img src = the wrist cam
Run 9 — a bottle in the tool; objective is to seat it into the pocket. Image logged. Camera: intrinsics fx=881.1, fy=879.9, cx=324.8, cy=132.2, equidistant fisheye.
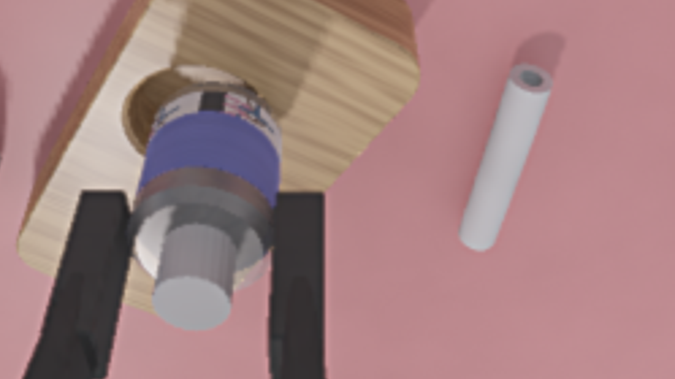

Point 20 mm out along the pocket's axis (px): (186, 197)
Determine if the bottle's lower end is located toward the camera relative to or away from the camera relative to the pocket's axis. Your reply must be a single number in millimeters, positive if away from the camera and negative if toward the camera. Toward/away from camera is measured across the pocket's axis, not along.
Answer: -3.6
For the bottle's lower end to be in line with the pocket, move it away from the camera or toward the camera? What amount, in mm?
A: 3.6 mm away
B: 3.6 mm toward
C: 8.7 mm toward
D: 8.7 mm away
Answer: A
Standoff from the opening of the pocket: 4.3 mm
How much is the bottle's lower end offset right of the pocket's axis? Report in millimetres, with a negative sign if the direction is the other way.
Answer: 4.5
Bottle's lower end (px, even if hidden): (218, 129)
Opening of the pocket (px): (197, 124)
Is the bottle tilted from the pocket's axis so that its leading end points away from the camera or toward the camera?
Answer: Away
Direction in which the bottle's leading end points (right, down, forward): [0.00, -0.59, 0.81]
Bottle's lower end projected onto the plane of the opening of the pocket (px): (220, 115)
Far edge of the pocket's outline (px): (190, 173)
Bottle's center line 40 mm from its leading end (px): (195, 275)
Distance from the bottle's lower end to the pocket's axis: 5.7 mm
